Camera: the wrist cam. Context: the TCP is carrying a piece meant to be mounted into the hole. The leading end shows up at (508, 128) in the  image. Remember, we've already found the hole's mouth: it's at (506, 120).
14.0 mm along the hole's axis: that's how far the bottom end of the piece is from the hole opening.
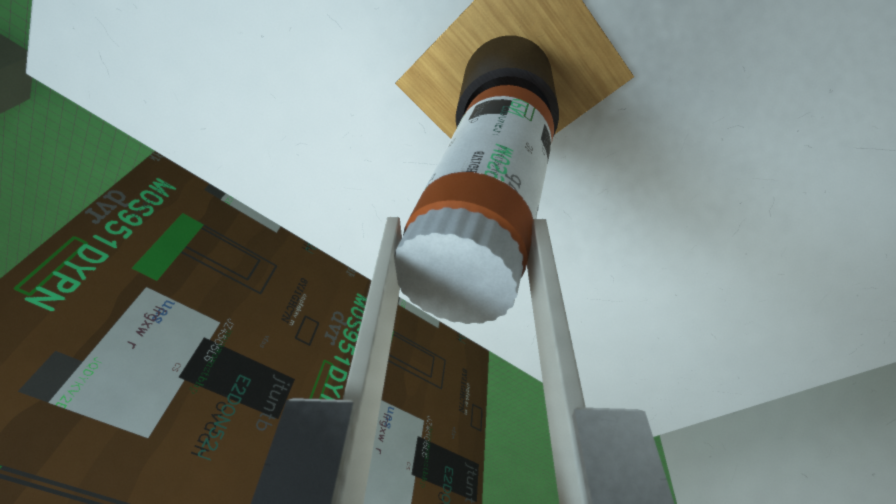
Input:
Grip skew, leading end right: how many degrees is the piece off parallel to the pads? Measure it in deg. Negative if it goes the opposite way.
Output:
+13
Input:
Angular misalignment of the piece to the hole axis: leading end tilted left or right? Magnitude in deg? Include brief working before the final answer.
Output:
Leading end at (508, 128)
50 mm back along its center line: (486, 187)
If it were straight, that would be at (507, 187)
The difference has a component of 21.0 px left
At about 2.56 px/mm, that's 21.0 / 2.56 = 8.2 mm
Its rear end leans asin(8.2 / 50) = 9° that way, so its leading end points right
So: 9° right
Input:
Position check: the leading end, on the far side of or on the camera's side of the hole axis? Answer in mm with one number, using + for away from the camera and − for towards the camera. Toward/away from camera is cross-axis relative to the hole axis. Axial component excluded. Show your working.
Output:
Leading end at (508, 128), hole at (506, 120)
Gap along the axis ≈ 14.0 mm
Pushed straight in, it lands at (508, 115)
Its miss has a component of 5.1 px towards the camera
Scale that way ≈ 1.89 px/mm
Offset = 5.1 / 1.89 = 2.7 mm
So: -2.7
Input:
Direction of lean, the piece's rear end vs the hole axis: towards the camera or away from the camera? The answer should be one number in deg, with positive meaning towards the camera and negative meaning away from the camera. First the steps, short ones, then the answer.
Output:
Leading end at (508, 128)
50 mm back along its center line: (486, 187)
If it were straight, that would be at (507, 187)
The difference has a component of 1.7 px away from the camera
At about 2.14 px/mm, that's 1.7 / 2.14 = 0.8 mm
Its rear end leans asin(0.8 / 50) = 1° that way, so its leading end points towards the camera
So: -1
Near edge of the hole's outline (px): (507, 76)
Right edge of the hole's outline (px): (550, 119)
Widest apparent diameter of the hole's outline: 88 px
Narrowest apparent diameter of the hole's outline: 81 px
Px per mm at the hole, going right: 2.0
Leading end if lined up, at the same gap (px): (506, 133)
